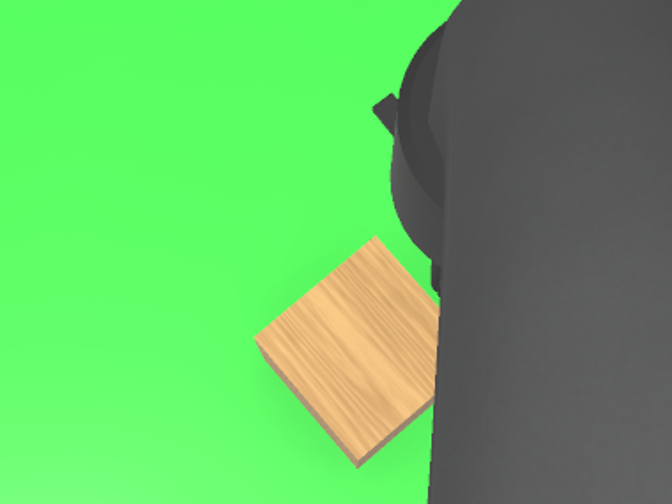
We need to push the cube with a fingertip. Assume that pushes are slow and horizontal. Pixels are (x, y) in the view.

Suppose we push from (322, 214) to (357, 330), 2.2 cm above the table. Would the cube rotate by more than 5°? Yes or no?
No
